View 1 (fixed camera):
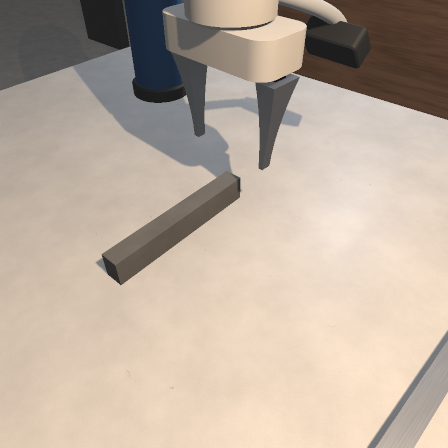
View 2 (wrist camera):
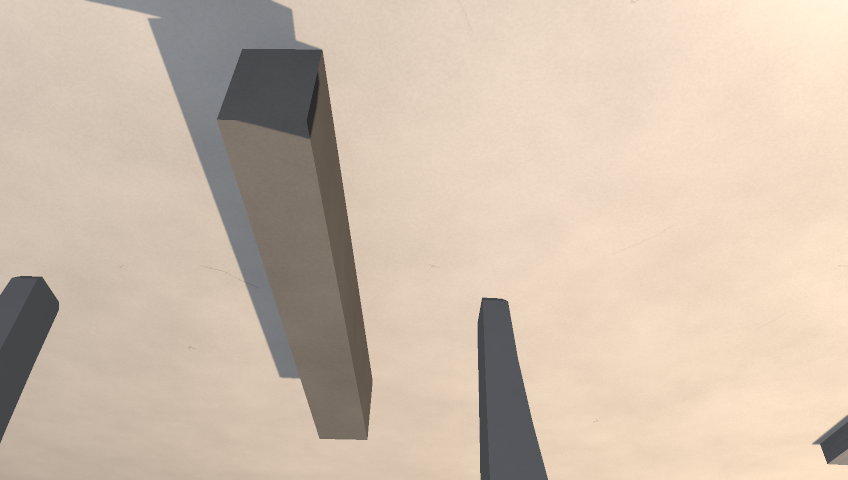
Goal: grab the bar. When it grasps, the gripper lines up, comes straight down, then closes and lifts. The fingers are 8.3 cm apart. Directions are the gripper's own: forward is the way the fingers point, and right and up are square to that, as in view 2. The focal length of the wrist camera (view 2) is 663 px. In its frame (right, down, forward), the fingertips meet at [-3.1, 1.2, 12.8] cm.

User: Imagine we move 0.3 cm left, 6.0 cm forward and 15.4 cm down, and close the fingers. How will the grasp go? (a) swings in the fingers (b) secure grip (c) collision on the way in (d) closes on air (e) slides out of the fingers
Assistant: b
